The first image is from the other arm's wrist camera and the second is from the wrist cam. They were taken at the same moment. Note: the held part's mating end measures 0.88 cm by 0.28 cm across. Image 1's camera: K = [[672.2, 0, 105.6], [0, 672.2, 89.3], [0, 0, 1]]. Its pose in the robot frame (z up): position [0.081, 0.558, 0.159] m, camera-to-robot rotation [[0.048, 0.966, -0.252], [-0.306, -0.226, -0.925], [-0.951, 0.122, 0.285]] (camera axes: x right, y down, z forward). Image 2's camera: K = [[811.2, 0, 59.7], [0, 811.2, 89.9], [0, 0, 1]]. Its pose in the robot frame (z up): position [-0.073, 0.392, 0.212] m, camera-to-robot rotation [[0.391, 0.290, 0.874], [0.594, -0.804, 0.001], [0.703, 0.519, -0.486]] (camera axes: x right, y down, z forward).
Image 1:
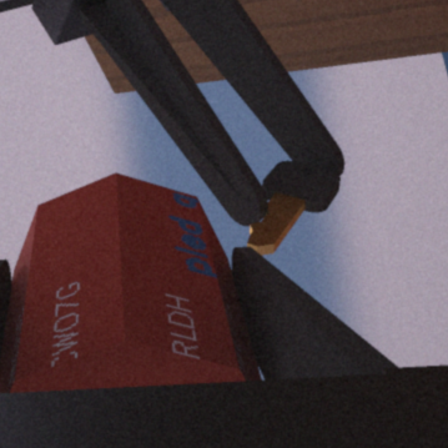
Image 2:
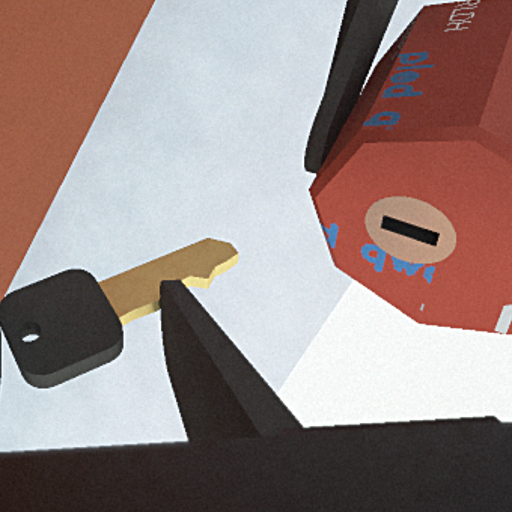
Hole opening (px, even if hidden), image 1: [145, 258]
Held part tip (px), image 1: [251, 249]
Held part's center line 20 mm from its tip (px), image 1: [281, 210]
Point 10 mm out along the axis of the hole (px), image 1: [142, 231]
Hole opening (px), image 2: [409, 230]
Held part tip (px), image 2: [234, 252]
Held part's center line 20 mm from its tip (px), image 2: [137, 293]
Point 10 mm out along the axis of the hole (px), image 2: [394, 269]
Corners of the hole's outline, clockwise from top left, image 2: [383, 214], [440, 233], [436, 246], [380, 227]
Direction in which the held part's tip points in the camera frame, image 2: [0.92, -0.31, 0.26]
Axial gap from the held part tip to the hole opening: 0.012 m
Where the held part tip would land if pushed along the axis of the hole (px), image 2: [257, 213]
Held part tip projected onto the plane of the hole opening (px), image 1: [262, 282]
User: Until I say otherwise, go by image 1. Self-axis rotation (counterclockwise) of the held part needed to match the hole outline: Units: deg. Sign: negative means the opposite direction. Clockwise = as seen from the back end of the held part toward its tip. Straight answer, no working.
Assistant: 0
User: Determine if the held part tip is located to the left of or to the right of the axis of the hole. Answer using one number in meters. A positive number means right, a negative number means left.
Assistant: 0.025
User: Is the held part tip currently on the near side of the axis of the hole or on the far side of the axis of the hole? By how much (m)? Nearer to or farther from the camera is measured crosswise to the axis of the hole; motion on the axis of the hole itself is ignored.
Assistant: 0.013 m to the far side
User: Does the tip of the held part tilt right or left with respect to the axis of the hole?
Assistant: Left
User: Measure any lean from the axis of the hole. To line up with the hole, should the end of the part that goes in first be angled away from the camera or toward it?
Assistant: away
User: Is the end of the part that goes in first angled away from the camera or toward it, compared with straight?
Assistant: toward
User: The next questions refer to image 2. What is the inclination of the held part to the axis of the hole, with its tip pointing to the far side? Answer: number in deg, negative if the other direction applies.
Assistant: -10
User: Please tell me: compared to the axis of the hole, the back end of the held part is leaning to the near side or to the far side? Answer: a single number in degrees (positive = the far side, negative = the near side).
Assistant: 10
